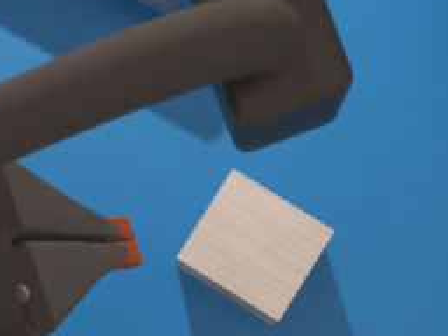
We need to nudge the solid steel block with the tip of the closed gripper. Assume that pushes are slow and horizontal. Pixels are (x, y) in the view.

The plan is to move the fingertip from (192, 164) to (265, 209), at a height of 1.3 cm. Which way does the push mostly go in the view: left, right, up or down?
right

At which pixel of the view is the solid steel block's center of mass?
(252, 249)

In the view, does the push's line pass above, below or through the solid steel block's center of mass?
Above it

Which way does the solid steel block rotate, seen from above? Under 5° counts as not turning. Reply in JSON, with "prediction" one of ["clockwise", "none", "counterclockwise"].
{"prediction": "clockwise"}
